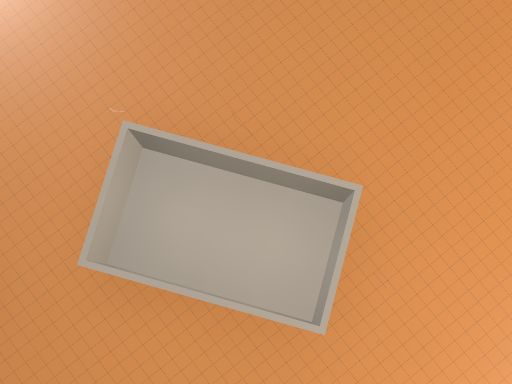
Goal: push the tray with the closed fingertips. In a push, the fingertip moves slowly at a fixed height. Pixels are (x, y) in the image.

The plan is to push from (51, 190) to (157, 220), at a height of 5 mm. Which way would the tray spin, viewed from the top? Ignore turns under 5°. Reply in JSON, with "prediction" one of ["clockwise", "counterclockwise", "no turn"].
{"prediction": "no turn"}
